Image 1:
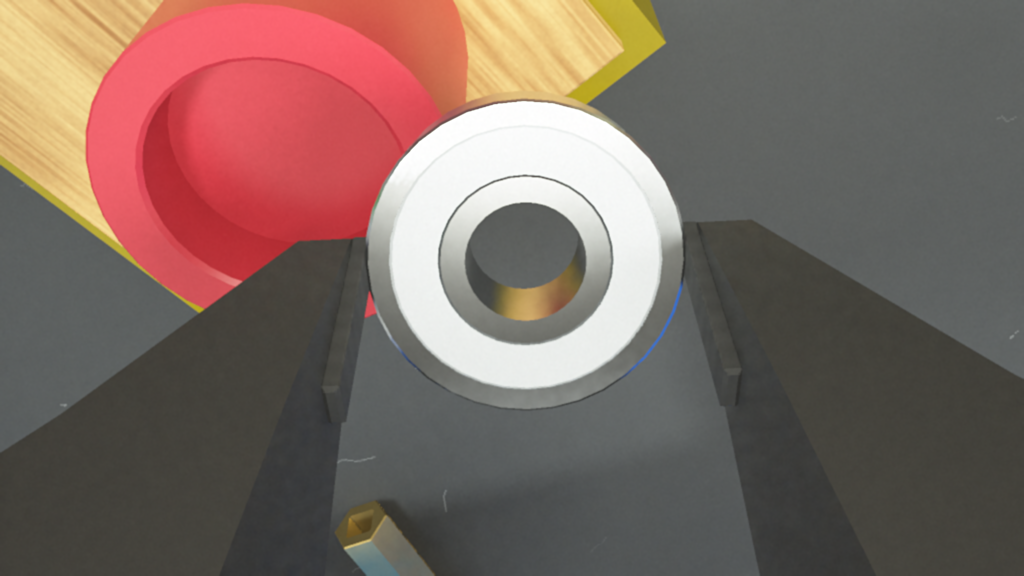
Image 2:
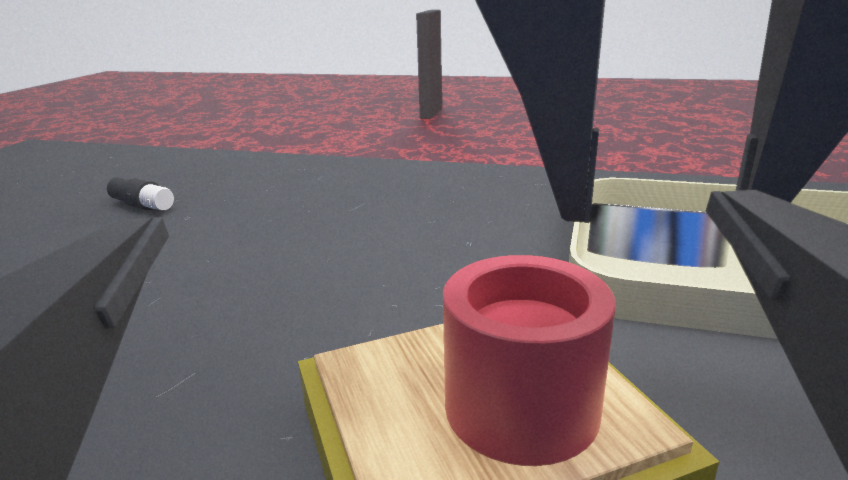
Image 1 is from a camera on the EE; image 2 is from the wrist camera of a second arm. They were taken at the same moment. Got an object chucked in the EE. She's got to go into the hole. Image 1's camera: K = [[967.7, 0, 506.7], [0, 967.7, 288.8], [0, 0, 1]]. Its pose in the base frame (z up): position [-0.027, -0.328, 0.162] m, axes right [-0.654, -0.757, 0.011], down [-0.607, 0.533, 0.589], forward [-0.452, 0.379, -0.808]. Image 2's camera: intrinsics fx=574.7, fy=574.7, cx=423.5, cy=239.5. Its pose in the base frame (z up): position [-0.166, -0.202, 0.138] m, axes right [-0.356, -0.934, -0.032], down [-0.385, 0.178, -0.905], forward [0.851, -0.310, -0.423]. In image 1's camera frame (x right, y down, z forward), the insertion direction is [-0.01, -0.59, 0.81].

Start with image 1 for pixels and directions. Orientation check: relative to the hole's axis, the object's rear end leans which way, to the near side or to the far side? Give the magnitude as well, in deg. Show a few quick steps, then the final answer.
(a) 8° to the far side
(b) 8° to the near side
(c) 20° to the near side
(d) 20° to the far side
Leading end at (523,236)
10 mm back along its center line: (525,258)
If it were straight, that would be at (526,292)
The difference has a component of 29.5 px to the near side
At about 8.52 px/mm, that's 29.5 / 8.52 = 3.5 mm
Its rear end leans asin(3.5 / 10) = 20° that way, so its leading end points to the far side
Answer: c

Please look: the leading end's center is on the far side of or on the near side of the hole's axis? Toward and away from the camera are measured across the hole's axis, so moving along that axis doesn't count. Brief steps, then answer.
Image 1: leading end at (523,236), hole at (275,186)
Image 2: leading end at (653,257), hole at (527,292)
Let g be the gap along the axis, d the offset away from image 1's camera, and s the offset to the right in image 1
s ≈ 28.1 mm
In image 1 it looks -4.1 mm out along the axis: 0.54 g + 0.82 d - 0.19 s = -4.1
In image 2 it looks 10.2 mm out along the axis: 0.87 g - 0.47 d - 0.18 s = 10.2
Solving: g = 13.5 mm, d = -7.4 mm
Answer: near side

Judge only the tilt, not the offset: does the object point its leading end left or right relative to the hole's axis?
right

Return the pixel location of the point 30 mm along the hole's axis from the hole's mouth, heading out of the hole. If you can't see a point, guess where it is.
(217,348)

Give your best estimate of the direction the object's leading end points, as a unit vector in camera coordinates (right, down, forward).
[0.00, -0.26, 0.96]

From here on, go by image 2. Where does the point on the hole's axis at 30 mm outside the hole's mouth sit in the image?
(532,182)

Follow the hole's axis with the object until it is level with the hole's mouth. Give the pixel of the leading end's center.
(646,306)

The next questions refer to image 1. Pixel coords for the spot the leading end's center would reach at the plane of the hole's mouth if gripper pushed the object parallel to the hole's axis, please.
(520,173)
